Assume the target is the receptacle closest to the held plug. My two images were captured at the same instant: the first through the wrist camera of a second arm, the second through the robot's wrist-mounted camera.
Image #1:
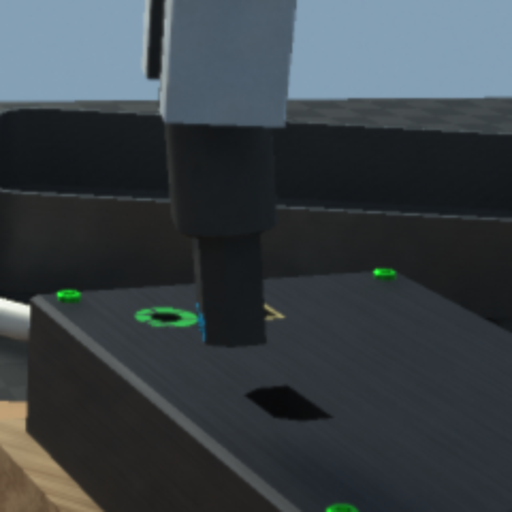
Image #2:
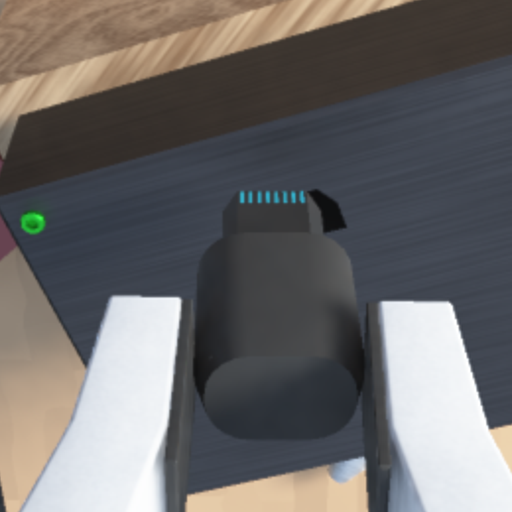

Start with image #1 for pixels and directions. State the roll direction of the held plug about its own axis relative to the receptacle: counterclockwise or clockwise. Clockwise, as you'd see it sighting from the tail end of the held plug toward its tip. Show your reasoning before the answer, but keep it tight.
Across its tip, its midline runs from [201, 336] to [259, 330]
Matched to the receptacle, that would run from [204, 338] to [256, 328]
So it's rolled about 19° clockwise
Final answer: Clockwise
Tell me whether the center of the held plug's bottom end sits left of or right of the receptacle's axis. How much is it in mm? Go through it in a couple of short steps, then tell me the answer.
Tip at [230, 333], receptacle at [284, 403]
Gap along the axis ≈ 12.4 mm
Pushed straight in, it lands at [224, 410]
Its miss has a component of 59.0 px left
Scale that way ≈ 6.47 px/mm
Offset = 59.0 / 6.47 = 9.1 mm
Final answer: Left, 9.1 mm
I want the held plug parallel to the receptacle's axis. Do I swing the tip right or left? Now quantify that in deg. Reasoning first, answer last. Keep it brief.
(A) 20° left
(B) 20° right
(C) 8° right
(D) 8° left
Tip at [230, 333]
30 mm back along its center line: [218, 136]
If it were straight, that would be at [245, 137]
The difference has a component of 27.3 px left
At about 6.86 px/mm, that's 27.3 / 6.86 = 4.0 mm
Its tail end leans asin(4.0 / 30) = 8° that way, so its tip points right
Final answer: D
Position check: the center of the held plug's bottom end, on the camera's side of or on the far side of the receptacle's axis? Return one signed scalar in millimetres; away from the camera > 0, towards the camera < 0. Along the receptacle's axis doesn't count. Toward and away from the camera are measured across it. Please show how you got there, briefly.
Image #1: tip at [230, 333], receptacle at [284, 403]
Image #2: tip at [271, 215], receptacle at [294, 218]
Let g be the gap along the axis, d the offset away from image #1's camera, and s the offset to the right in image #1
s ≈ -9.1 mm
In image #1 it looks 9.9 mm out along the axis: 0.94 g + 0.34 d + 0.01 s = 9.9
In image #2 it looks -3.6 mm across the axis (right is positive): 0.98 d - 0.18 s = -3.6
Solving: g = 12.6 mm, d = -5.3 mm
Final answer: -5.3
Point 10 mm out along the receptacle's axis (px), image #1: [290, 342]
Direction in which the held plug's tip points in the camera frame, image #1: [0.08, 0.95, 0.31]
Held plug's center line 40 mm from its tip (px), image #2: [279, 372]
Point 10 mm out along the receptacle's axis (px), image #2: [294, 256]
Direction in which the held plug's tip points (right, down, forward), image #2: [0.00, -0.43, 0.90]
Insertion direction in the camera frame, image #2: [0.03, -0.54, 0.84]
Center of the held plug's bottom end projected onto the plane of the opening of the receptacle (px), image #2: [272, 169]
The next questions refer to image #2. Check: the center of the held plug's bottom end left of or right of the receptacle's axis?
Left
